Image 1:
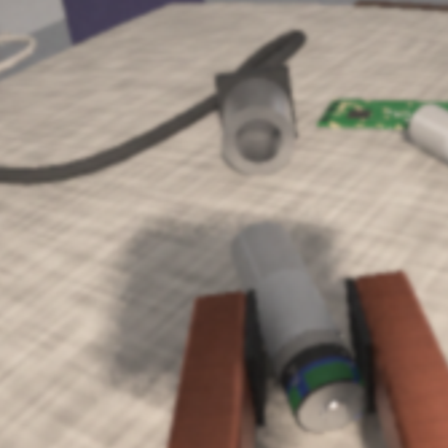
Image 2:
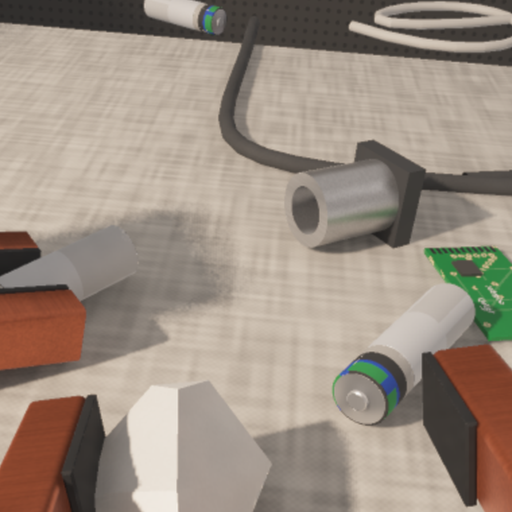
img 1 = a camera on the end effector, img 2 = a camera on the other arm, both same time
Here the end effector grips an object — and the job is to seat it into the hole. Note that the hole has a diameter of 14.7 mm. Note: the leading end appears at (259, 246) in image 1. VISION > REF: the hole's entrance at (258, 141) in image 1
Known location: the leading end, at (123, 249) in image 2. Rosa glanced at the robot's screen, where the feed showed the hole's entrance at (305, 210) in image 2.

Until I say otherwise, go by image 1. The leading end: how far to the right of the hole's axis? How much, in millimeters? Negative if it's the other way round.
-1.1
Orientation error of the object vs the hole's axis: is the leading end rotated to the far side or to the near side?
Near side
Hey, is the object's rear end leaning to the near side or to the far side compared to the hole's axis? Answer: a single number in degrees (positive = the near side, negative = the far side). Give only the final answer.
-5
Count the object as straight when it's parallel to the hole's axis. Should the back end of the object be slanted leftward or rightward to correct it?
It should be slanted leftward.
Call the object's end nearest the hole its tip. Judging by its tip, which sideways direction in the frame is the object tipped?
Left
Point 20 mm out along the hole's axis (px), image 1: (260, 169)
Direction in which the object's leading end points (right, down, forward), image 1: [-0.27, -0.61, 0.74]
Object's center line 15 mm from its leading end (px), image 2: (77, 271)
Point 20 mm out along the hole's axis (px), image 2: (249, 222)
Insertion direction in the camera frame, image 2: [0.87, -0.27, 0.42]
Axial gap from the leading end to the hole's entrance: 59.6 mm
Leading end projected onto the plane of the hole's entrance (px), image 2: (302, 210)
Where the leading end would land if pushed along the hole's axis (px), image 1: (255, 142)
